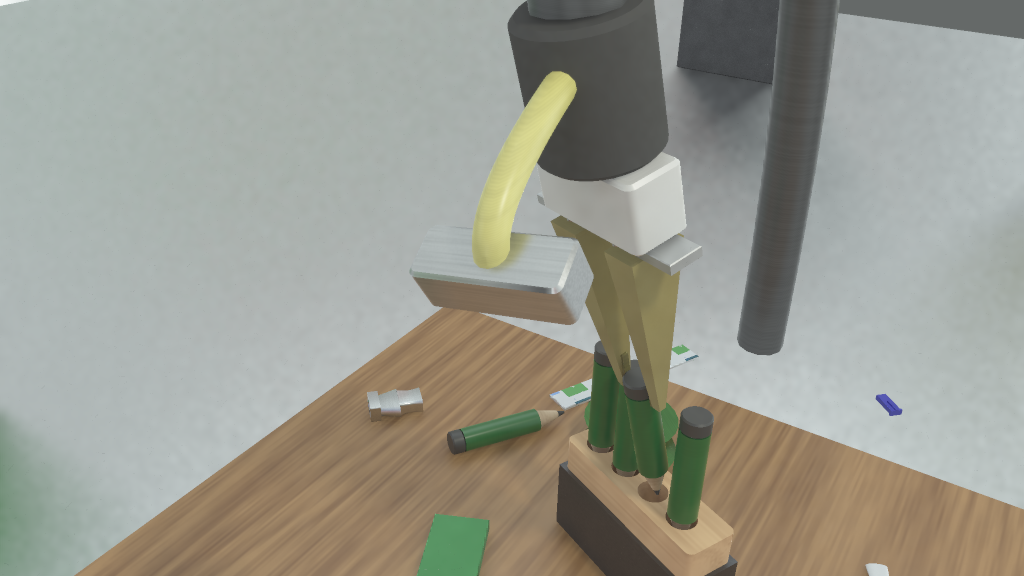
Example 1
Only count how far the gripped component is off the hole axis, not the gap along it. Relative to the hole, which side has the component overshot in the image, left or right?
Right
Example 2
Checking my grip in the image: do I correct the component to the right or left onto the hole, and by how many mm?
Left, 2.9 mm
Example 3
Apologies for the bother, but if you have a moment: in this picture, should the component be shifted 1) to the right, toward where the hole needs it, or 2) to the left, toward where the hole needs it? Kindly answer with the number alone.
2
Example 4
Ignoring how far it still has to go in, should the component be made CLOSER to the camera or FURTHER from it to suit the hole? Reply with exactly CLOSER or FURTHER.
FURTHER
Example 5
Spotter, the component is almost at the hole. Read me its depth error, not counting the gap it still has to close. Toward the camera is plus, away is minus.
+1.7 mm
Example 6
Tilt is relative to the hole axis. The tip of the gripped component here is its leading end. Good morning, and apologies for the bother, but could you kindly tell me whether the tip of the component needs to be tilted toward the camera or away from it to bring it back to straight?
Toward
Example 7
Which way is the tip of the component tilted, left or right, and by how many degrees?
Right, 11 degrees
